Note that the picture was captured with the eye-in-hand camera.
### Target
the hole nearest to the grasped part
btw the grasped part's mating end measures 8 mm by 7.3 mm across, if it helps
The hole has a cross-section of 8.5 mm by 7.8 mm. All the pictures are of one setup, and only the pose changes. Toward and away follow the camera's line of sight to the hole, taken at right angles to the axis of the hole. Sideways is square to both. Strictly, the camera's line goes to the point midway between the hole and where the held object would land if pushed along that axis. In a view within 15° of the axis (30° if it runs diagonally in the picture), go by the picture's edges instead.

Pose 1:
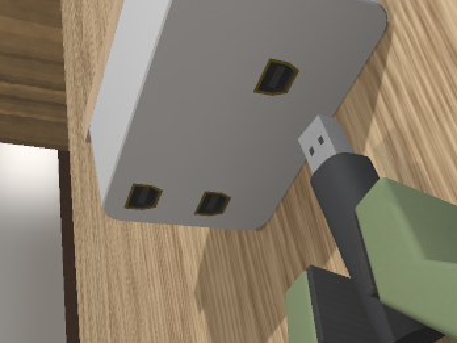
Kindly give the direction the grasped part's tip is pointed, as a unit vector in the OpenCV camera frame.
[-0.25, -0.83, 0.49]

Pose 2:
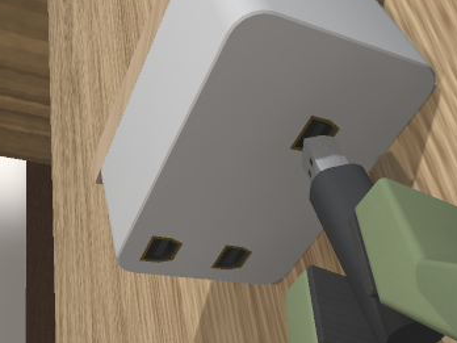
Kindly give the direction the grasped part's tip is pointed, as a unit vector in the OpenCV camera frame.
[-0.23, -0.75, 0.62]

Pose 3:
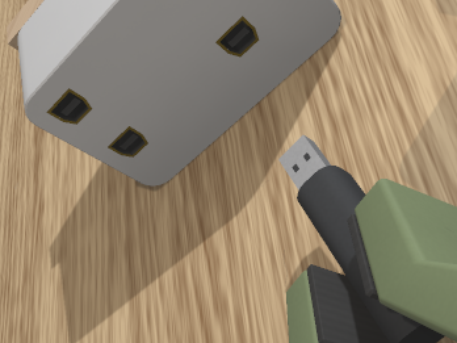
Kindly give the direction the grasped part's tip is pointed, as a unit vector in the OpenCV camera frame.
[-0.36, -0.72, 0.59]

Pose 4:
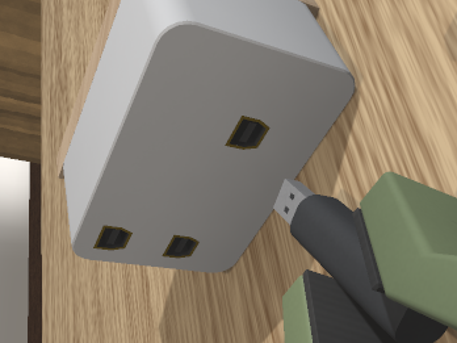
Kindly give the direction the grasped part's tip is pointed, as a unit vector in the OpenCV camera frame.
[-0.36, -0.49, 0.80]

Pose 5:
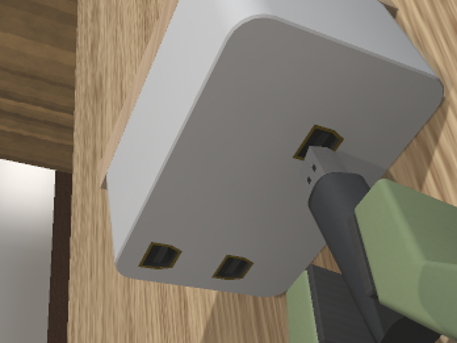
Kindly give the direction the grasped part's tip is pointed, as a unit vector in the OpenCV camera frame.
[-0.21, -0.68, 0.70]

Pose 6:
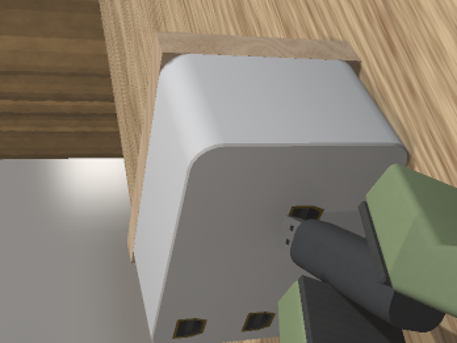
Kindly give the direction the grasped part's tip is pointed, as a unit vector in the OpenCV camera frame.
[-0.30, -0.24, 0.92]

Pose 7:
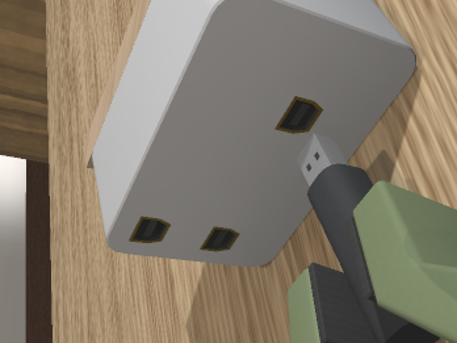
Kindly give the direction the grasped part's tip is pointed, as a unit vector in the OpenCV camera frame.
[-0.23, -0.75, 0.62]
